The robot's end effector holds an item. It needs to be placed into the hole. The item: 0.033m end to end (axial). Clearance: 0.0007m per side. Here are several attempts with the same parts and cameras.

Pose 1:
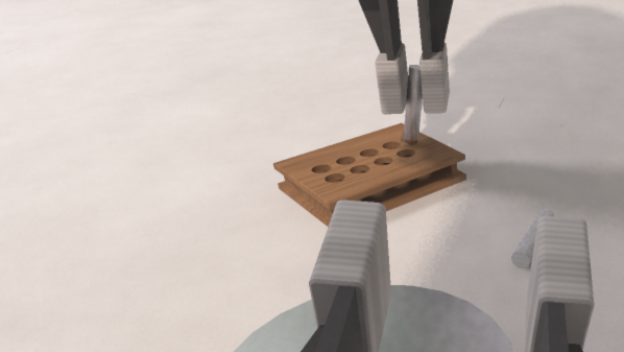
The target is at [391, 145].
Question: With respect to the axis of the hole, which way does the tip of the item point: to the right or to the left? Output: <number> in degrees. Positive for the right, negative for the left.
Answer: -10
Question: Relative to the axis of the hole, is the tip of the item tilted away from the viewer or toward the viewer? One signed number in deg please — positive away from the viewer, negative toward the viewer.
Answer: -1
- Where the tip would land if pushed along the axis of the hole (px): [410, 144]

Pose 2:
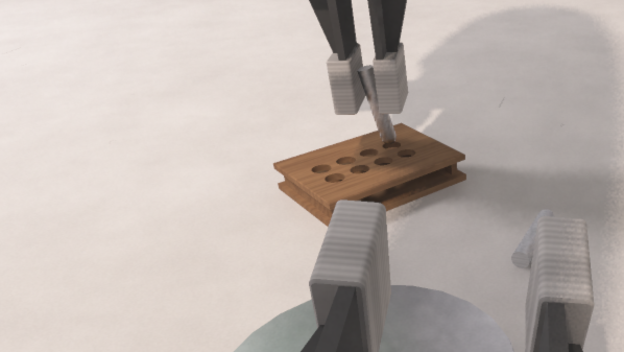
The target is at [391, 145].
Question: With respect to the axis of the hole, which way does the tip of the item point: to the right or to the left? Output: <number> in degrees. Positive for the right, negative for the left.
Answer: 12
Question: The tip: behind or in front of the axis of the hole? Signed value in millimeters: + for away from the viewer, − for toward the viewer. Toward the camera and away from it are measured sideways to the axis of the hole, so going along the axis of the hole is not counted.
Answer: -2
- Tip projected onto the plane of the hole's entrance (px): [391, 146]

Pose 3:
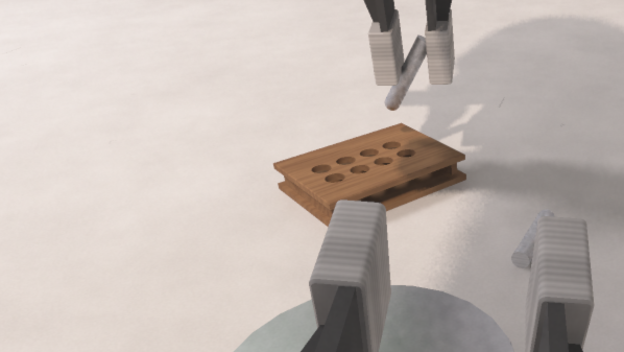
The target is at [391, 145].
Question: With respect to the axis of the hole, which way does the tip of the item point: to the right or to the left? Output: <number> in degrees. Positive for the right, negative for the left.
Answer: -32
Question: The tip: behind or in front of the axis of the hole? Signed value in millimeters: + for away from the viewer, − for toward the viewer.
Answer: 4
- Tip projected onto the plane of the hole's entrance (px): [393, 141]
